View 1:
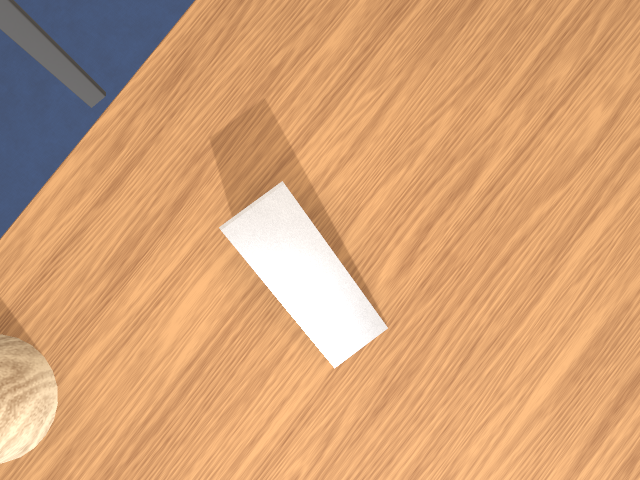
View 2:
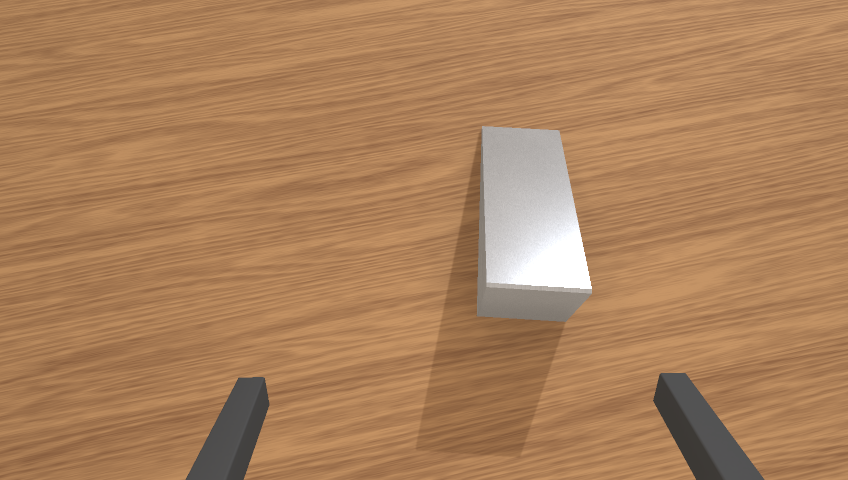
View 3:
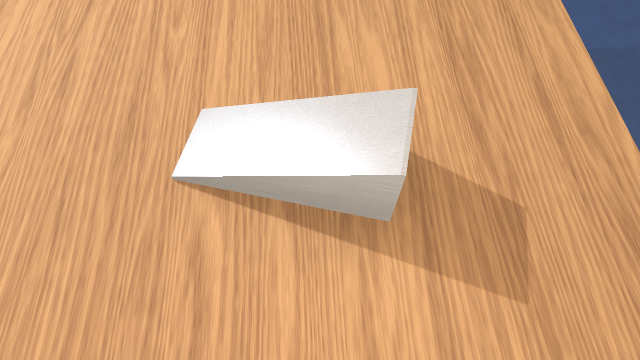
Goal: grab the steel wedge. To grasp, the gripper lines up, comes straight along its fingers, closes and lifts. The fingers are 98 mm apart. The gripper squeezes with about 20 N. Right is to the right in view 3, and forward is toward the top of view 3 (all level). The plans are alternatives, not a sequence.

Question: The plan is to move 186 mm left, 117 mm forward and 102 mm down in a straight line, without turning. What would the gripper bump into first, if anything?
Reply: Nothing

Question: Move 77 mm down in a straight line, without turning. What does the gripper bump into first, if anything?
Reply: Nothing

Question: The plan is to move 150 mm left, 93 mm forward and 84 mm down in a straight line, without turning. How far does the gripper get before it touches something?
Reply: All the way
